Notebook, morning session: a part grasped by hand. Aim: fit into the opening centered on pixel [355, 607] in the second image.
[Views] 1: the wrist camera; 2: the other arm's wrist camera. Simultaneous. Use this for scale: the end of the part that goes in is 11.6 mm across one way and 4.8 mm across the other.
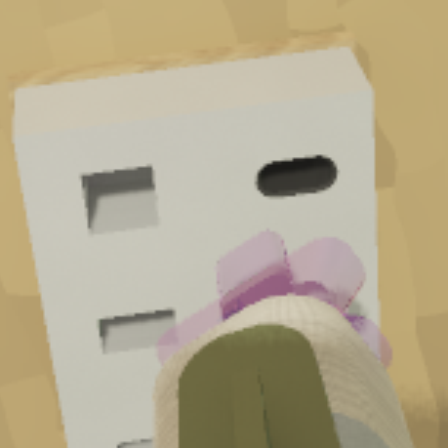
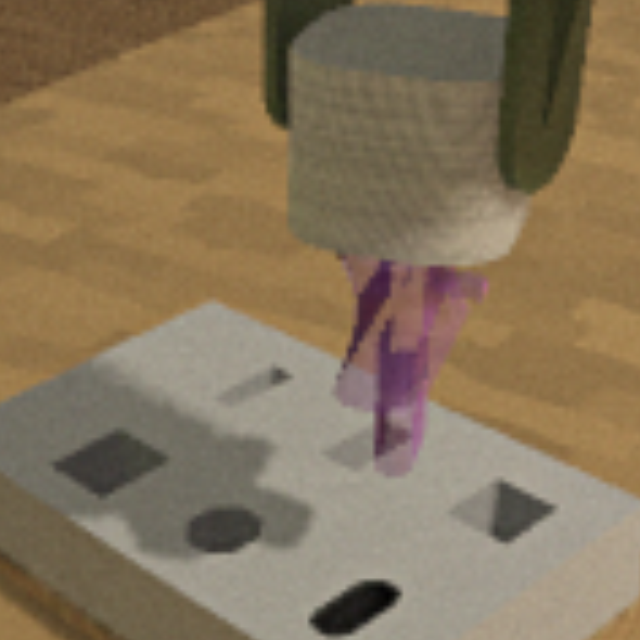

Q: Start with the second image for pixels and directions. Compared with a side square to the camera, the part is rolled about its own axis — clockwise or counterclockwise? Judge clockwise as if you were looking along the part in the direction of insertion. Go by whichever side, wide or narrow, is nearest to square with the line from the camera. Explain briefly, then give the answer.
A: Across its leading end, its midline runs from (381, 451) to (416, 456)
Square to the camera, that would run from (381, 453) to (416, 454)
So it's rolled about 13° clockwise
Final answer: Clockwise
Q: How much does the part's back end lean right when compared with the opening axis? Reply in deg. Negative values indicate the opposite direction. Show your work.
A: Leading end at (399, 454)
50 mm back along its center line: (418, 82)
If it were straight, that would be at (389, 83)
The difference has a component of 29.6 px right
At about 8.83 px/mm, that's 29.6 / 8.83 = 3.4 mm
Its back end leans asin(3.4 / 50) = 4° that way, so its leading end points left
Final answer: 4
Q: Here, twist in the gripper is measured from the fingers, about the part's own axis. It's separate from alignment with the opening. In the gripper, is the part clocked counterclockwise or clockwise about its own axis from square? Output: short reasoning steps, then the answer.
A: Across its leading end, its midline runs from (381, 451) to (416, 456)
Square in the fingers, that would run from (384, 448) to (414, 459)
So it's rolled about 17° counterclockwise
Final answer: Counterclockwise
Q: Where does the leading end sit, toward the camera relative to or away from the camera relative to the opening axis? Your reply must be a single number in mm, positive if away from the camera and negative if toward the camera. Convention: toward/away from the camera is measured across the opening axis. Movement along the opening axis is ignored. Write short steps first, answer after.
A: The second image: leading end at (399, 454), opening at (355, 607)
The first image: leading end at (249, 254), opening at (296, 176)
Let g be the gap along the axis, d the offset away from the second image's camera, and s the offset to the right in the second image
s ≈ 6.7 mm
In the second image it looks 19.2 mm out along the axis: 0.79 g + 0.62 d - 0.01 s = 19.2
In the first image it looks -10.7 mm across the axis (right is positive): -0.85 d - 0.53 s = -10.7
Solving: g = 17.8 mm, d = 8.4 mm
Final answer: 8.4
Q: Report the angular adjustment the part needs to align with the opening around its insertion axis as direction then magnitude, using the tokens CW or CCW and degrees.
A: CW 30
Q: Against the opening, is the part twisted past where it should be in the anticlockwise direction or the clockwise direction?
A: anticlockwise
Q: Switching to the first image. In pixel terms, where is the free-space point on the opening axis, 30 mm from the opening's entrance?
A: (335, 283)
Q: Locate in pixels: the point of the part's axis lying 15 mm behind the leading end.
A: (259, 311)
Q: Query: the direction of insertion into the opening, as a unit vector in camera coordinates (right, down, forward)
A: [-0.12, -0.42, 0.90]
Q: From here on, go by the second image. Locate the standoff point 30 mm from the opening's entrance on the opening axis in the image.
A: (342, 410)
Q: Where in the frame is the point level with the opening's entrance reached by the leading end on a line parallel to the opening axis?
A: (403, 565)
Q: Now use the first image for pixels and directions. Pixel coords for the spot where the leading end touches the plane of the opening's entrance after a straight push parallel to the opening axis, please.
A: (233, 193)
